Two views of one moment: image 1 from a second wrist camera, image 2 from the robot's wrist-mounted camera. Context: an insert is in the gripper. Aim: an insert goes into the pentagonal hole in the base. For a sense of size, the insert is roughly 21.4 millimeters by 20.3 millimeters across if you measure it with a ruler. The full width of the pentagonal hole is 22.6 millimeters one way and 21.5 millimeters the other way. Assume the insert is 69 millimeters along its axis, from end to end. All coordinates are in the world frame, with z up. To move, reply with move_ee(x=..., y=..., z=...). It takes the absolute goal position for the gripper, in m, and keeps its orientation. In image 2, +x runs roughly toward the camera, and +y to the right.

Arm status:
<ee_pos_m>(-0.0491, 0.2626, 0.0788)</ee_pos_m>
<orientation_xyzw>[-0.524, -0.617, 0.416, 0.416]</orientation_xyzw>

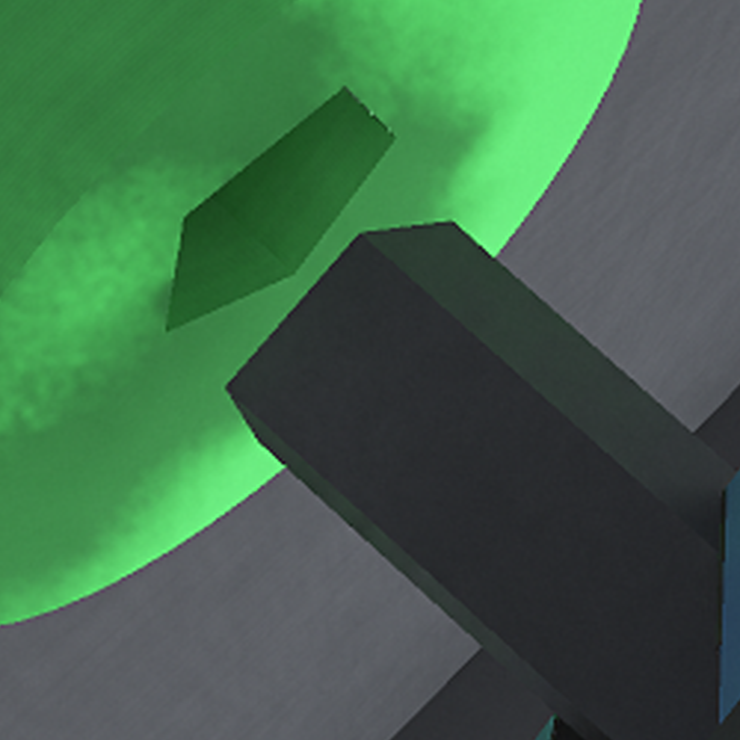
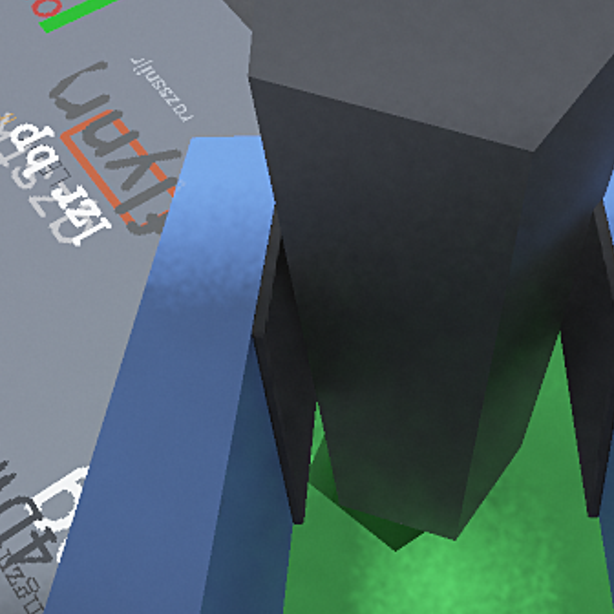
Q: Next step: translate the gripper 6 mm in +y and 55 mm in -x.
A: move_ee(x=-0.1041, y=0.2686, z=0.0788)

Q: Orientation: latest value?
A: [-0.524, -0.617, 0.416, 0.416]

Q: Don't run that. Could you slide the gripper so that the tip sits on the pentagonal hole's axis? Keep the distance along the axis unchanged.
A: move_ee(x=-0.0512, y=0.2601, z=0.0788)
